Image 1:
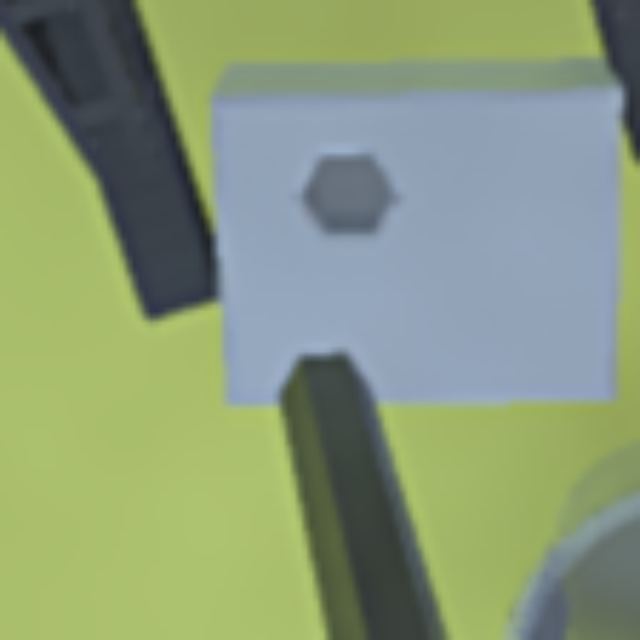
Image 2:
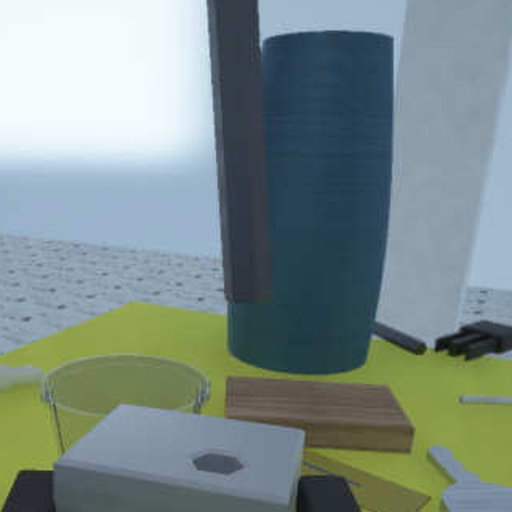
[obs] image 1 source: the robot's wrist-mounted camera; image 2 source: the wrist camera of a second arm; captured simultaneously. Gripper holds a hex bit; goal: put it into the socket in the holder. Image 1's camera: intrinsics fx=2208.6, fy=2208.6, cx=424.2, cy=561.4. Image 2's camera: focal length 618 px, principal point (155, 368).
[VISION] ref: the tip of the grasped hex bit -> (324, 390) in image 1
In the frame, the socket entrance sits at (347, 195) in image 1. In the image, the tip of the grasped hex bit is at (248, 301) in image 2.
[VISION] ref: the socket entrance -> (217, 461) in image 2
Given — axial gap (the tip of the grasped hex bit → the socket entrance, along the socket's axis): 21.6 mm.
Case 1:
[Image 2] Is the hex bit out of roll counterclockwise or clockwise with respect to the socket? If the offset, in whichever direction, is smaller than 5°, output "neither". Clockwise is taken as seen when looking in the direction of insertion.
neither

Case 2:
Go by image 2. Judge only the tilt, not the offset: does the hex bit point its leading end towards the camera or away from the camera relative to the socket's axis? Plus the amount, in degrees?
6° towards

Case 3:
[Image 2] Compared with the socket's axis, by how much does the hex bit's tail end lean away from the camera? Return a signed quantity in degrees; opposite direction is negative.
6

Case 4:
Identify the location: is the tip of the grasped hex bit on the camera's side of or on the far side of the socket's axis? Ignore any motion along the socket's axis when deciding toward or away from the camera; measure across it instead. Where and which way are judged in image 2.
Far side

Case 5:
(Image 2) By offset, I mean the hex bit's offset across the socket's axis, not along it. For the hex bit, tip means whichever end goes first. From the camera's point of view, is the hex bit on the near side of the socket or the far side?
The far side.

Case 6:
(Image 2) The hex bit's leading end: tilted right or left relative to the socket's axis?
Right

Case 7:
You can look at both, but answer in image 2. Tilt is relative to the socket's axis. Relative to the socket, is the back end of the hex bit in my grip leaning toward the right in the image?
No

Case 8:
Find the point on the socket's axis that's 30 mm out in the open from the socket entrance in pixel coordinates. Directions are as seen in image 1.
(329, 293)

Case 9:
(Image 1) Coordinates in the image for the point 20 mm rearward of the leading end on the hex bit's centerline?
(353, 505)

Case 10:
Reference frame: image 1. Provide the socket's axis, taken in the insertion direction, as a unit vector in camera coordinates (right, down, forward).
[0.01, -0.37, 0.93]

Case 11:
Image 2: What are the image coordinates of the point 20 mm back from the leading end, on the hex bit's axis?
(240, 158)

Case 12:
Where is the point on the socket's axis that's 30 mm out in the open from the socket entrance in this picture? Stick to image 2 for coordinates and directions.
(232, 247)

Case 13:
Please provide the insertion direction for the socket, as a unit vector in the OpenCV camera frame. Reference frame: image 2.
[-0.03, 0.96, 0.29]

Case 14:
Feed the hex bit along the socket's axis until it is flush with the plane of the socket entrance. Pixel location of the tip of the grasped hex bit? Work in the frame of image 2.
(238, 437)

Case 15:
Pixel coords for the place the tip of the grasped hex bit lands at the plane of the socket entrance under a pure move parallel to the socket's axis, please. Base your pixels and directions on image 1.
(337, 310)

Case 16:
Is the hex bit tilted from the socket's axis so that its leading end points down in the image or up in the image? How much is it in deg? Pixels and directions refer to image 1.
5° up
